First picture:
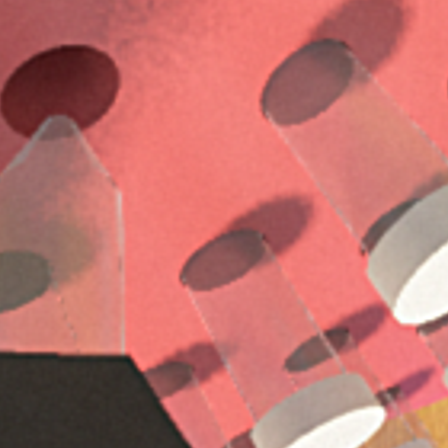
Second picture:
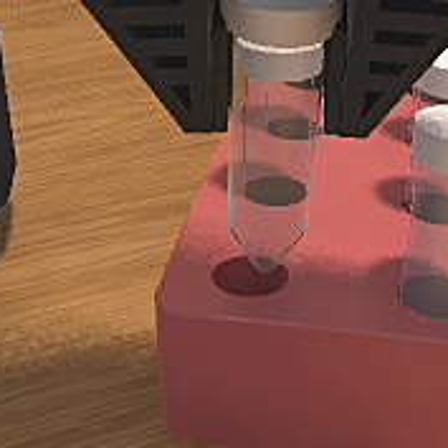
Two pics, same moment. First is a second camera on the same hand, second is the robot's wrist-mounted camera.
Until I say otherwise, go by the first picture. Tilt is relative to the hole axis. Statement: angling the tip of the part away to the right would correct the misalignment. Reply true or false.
false
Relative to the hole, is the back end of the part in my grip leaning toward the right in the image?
No
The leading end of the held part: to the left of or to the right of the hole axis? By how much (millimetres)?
Left, 1.5 mm
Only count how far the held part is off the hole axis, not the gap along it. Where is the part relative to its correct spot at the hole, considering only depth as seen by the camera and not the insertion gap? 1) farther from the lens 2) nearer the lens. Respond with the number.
1
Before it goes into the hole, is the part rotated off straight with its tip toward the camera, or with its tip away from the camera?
It's rotated with its tip away from the camera.
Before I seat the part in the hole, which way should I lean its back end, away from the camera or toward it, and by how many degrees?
Away from the camera, by 6 degrees.
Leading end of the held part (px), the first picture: (59, 125)
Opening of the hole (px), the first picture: (60, 94)
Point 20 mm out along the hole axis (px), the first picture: (121, 226)
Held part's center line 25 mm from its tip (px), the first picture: (48, 311)
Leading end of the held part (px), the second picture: (264, 266)
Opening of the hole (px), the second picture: (250, 275)
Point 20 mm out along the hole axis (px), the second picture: (251, 176)
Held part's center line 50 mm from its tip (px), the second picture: (279, 37)
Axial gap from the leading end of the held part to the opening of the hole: 2.3 mm
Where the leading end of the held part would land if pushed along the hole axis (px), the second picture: (264, 277)
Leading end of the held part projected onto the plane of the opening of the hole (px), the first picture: (53, 112)
